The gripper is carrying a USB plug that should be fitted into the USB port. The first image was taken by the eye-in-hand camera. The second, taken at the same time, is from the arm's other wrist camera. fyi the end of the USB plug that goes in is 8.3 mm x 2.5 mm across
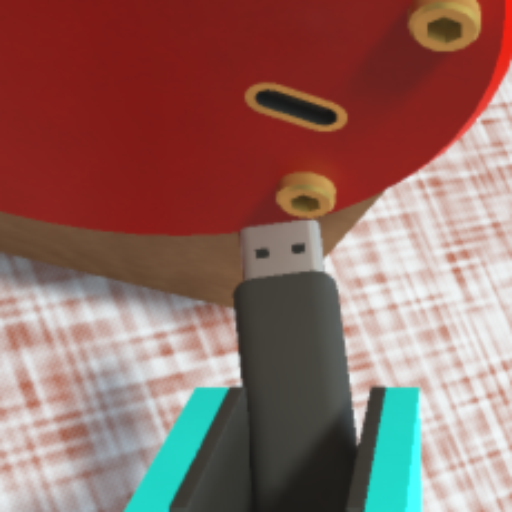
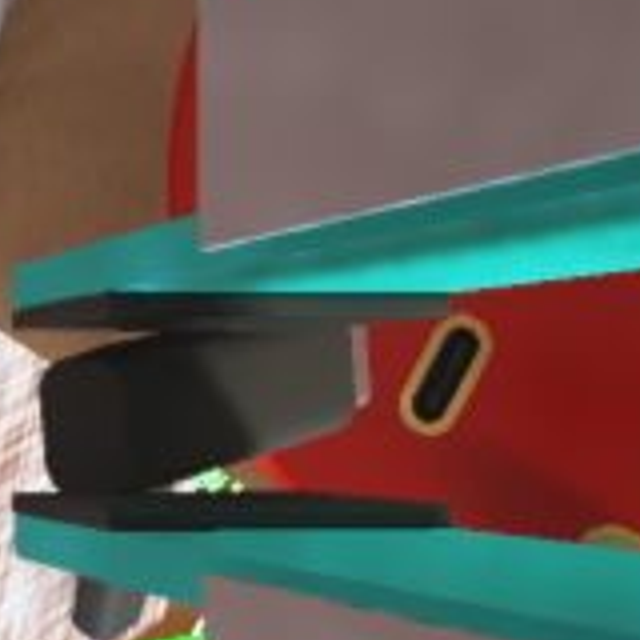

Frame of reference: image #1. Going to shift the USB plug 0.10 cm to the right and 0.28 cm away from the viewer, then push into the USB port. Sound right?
Not yet. That move goes the wrong way. Swing the USB plug's tail end 9° to the left and 3° toward the viewer, pivoting on its leading end. Roll it 30° clockwise, as seen from its tail end. Shift the USB plug 0.10 cm to the right and 0.28 cm toward the viewer. Then push it straight in.

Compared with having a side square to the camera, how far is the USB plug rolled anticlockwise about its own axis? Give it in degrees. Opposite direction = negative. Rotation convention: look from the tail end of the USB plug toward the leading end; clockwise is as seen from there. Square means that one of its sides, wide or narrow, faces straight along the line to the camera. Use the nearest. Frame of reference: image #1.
5
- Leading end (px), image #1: (278, 227)
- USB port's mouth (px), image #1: (296, 107)
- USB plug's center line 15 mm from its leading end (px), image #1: (294, 362)
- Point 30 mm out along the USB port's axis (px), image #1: (280, 368)
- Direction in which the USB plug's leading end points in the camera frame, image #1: [-0.15, -0.94, 0.30]
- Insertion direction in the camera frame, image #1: [0.00, -0.93, 0.37]
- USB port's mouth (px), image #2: (445, 375)
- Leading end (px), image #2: (354, 355)
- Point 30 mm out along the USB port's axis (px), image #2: (294, 370)
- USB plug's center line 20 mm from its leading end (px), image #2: (229, 389)
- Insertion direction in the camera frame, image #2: [0.61, 0.03, 0.79]
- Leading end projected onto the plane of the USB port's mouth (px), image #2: (415, 357)
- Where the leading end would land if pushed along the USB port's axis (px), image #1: (285, 122)

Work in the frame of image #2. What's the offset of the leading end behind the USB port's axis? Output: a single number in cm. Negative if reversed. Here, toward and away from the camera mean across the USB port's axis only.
0.27

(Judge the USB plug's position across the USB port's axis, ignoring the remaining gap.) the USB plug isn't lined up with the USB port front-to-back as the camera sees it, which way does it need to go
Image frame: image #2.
forward, toward the camera
